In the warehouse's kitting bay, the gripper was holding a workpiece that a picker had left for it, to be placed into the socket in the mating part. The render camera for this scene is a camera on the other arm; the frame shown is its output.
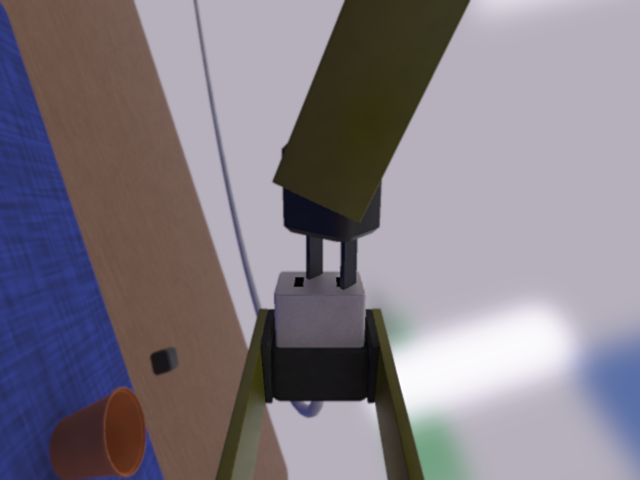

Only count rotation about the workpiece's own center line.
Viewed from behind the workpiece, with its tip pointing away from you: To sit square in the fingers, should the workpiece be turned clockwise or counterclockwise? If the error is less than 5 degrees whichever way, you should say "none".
counterclockwise

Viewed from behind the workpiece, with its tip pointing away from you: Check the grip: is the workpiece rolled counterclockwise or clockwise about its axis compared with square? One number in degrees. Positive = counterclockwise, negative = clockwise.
-31

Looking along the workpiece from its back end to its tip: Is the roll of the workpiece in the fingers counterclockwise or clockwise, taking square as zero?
clockwise
